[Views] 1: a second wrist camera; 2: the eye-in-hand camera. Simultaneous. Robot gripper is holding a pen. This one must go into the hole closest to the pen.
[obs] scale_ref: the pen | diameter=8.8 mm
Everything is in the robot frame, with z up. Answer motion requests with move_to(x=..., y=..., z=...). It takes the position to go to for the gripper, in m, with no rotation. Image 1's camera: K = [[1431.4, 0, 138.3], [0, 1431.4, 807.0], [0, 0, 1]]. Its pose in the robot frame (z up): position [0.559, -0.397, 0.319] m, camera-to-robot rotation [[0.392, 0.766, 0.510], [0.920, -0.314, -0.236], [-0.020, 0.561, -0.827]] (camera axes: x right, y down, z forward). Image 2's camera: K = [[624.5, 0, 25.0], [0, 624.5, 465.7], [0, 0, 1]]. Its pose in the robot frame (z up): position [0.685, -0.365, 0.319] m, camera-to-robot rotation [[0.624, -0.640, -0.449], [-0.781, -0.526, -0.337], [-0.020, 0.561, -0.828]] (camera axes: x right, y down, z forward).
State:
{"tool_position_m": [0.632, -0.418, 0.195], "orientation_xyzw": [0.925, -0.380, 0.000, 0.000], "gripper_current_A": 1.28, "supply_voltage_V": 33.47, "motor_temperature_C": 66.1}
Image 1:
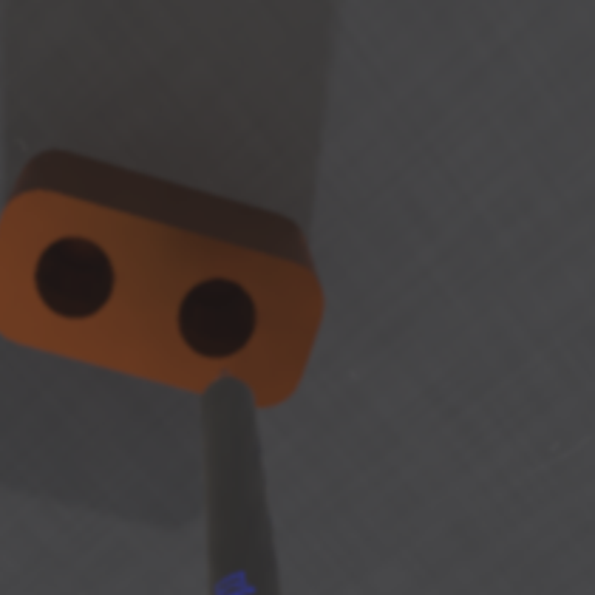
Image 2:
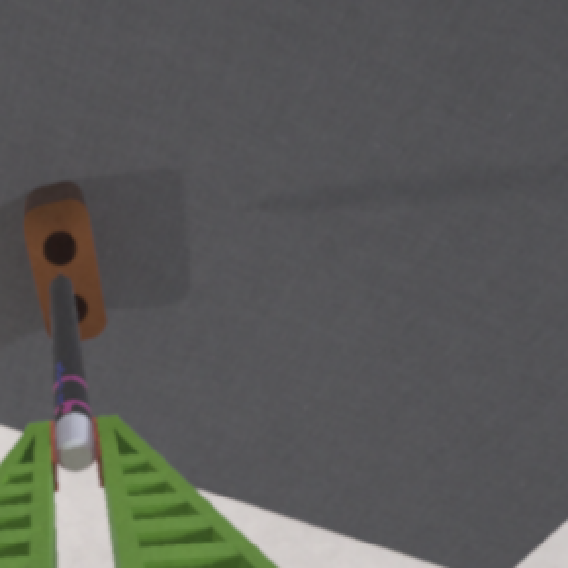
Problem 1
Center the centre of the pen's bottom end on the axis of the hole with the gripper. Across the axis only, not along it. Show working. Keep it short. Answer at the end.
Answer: Now at [0.632, -0.418, 0.195]
Move by [0.001, -0.001, 0.000]
x: 0.632 + 0.001 = 0.633
y: -0.418 - 0.001 = -0.419
z: 0.195 + 0.000 = 0.195
Answer: move_to(x=0.633, y=-0.419, z=0.195)
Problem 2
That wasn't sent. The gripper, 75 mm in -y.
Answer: move_to(x=0.632, y=-0.493, z=0.195)
